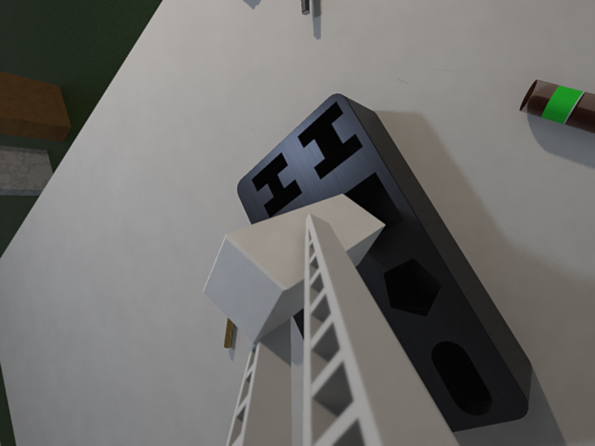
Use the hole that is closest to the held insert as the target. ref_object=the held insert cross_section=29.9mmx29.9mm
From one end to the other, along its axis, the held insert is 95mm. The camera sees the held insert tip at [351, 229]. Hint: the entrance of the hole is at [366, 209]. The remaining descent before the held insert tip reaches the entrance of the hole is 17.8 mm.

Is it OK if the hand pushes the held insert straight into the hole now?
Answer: Not yet. Swing the held insert's back end 10 deg up in the image, pivoting on its tip. Twist it 23 deg clockwise, as seen from its back end. Move the held insert 10.7 mm up in the image and 2.4 mm towards the camera. Then guide it straight in.
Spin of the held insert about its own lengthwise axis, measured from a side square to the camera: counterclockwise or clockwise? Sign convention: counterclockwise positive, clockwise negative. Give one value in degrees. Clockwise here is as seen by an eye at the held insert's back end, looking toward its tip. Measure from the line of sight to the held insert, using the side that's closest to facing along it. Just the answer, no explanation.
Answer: +26
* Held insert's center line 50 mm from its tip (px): [305, 254]
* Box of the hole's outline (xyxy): [333, 171, 403, 246]
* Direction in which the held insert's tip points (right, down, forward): [0.54, -0.22, 0.81]
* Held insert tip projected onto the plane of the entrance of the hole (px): [364, 227]
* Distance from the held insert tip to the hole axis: 10.9 mm
